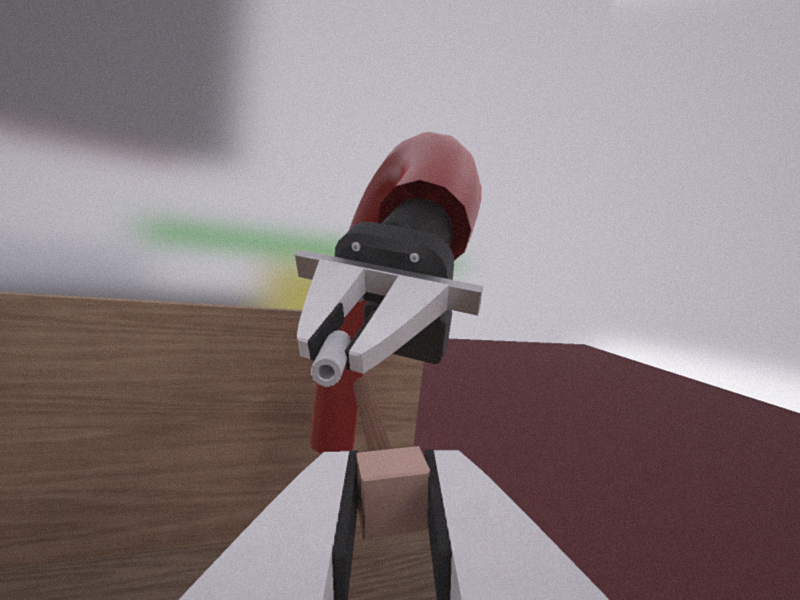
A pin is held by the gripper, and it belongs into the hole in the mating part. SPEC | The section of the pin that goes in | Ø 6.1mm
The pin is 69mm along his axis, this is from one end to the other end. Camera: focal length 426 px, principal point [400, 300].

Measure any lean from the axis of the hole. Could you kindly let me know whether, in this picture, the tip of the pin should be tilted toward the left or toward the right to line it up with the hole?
The tip should be tilted toward the right.

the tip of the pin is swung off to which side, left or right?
left

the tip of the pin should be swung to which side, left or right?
right

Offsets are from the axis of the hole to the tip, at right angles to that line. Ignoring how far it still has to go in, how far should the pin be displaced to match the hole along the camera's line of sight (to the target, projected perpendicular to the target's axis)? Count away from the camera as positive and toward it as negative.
+5.1 mm

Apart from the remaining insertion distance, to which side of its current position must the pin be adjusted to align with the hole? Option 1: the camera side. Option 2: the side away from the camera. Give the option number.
2

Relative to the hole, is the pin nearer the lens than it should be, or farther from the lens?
Nearer

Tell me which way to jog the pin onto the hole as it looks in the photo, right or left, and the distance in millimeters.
Left, 14.3 millimeters

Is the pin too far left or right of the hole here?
right

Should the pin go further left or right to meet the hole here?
left

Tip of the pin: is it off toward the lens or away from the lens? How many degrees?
Away from the lens, 6°

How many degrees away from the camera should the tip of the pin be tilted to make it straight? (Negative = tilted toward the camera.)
-6°

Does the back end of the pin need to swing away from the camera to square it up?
Yes
